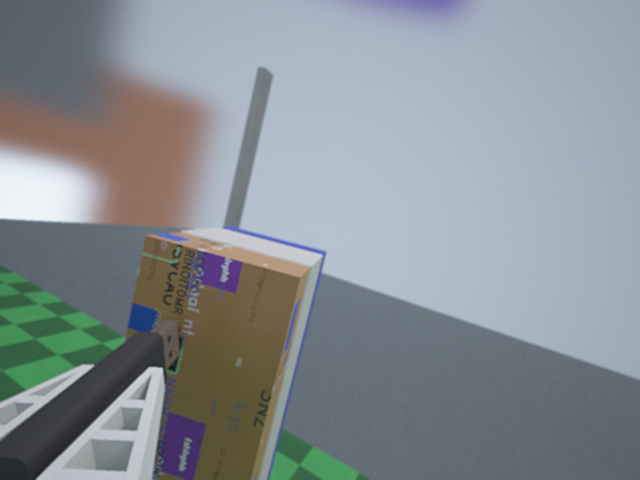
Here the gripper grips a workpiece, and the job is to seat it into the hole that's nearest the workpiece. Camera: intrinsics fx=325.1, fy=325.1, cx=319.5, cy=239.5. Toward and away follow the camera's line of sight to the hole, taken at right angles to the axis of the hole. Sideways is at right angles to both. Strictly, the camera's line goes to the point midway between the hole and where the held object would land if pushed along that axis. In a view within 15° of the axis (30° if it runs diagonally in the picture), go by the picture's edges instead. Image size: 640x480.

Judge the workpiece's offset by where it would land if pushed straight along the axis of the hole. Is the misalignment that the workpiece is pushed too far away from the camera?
No

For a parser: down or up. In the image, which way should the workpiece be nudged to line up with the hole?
down

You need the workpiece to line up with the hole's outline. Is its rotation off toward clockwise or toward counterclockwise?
It's off toward counterclockwise.

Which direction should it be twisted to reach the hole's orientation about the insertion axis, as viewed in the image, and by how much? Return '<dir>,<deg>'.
clockwise,13

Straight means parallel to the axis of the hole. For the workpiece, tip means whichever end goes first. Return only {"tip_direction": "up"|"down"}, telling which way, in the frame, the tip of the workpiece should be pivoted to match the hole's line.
{"tip_direction": "down"}

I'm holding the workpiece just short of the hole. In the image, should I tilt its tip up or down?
Down
